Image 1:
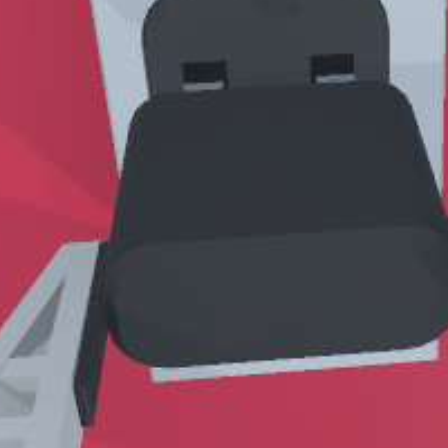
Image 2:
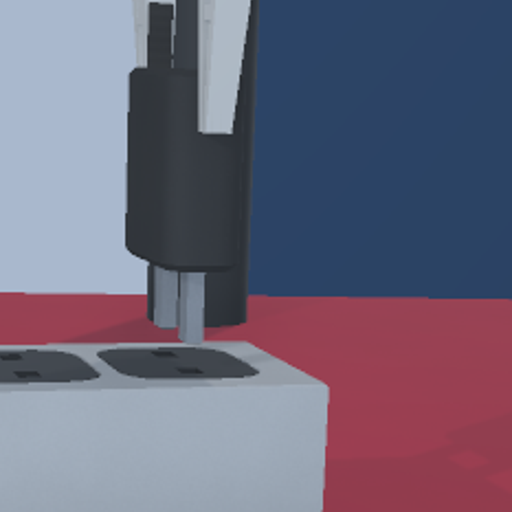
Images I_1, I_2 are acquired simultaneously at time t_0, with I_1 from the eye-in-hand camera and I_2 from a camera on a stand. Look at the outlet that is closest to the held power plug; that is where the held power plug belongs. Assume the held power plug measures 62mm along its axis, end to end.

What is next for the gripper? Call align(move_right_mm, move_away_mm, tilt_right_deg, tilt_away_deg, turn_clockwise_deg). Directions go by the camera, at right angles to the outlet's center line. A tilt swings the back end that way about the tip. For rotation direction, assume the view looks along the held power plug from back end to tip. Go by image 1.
align(0.0, 0.0, 0, 0, 0)
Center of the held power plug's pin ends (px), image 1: x=270, y=88
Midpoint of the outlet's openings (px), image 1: x=269, y=72
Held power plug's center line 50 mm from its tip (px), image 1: x=281, y=254
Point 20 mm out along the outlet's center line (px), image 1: x=272, y=124
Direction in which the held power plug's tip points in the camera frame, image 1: [-0.10, -0.53, 0.84]
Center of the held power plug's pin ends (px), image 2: x=177, y=334
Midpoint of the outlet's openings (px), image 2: x=176, y=362
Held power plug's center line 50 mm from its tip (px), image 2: x=183, y=120
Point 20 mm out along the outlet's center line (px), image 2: x=179, y=278
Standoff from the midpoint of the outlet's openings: 6.7 mm
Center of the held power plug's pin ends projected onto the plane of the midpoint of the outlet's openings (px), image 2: x=176, y=362
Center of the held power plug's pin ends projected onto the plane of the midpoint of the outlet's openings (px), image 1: x=269, y=72
